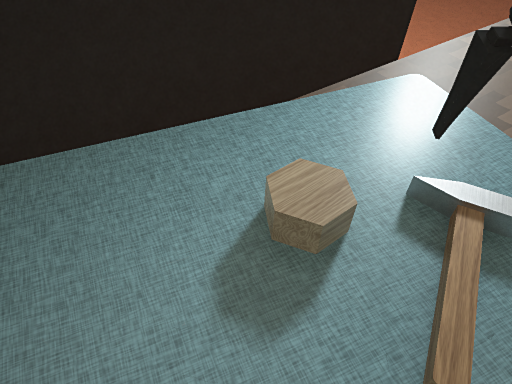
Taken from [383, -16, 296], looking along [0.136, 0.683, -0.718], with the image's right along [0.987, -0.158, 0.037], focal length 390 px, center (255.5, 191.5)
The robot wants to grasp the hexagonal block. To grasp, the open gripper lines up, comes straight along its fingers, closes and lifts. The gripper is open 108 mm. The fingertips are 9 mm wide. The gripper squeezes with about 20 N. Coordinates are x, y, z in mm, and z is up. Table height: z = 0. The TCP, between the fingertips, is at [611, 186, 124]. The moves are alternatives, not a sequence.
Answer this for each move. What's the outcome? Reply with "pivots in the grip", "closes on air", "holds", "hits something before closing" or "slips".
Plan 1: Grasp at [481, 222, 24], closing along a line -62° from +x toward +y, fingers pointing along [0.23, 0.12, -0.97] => holds
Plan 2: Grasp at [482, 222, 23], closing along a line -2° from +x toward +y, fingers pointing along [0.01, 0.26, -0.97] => holds
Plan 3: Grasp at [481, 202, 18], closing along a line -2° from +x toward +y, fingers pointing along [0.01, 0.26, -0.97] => holds
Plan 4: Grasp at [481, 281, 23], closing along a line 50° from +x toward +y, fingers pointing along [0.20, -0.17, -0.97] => hits something before closing
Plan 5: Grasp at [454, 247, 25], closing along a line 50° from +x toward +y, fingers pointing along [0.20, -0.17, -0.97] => slips
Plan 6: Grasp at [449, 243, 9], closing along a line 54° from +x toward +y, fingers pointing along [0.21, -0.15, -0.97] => slips
